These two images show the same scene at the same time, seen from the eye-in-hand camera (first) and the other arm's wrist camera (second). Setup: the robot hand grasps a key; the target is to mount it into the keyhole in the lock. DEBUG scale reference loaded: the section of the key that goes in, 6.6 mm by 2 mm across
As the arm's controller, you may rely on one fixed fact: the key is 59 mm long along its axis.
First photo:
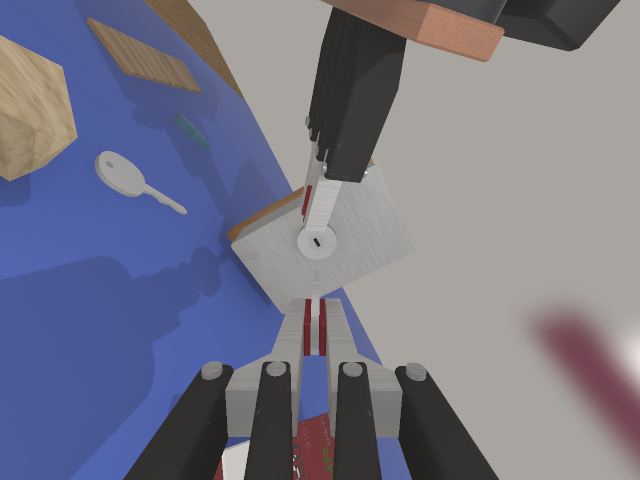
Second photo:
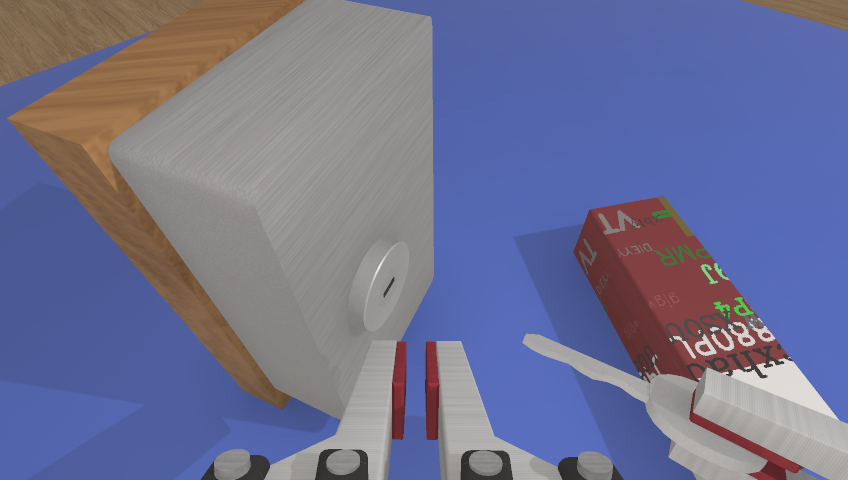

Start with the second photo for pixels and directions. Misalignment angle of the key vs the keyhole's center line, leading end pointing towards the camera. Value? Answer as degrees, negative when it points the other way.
-4
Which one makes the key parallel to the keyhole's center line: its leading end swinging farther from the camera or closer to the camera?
Closer
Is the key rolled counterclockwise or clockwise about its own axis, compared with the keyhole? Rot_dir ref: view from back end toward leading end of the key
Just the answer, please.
Clockwise
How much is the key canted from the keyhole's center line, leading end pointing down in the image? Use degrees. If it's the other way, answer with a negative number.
-3
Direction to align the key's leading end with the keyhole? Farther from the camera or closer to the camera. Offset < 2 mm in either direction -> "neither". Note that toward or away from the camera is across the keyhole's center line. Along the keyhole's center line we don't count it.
neither
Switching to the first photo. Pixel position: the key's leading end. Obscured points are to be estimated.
x=316, y=271
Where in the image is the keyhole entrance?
x=316, y=242
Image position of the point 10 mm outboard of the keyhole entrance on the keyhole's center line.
x=316, y=248
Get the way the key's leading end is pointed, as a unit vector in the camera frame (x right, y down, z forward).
[0.00, -0.30, 0.95]
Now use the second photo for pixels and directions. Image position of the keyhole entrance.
x=388, y=287
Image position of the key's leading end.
x=524, y=338
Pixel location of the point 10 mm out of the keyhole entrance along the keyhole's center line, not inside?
x=419, y=298
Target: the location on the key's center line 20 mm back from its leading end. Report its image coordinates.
x=597, y=370
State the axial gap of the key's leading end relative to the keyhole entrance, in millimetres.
42.0
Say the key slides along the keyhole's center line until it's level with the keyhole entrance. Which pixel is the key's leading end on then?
x=389, y=286
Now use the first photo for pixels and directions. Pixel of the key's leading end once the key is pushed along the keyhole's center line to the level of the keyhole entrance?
x=317, y=242
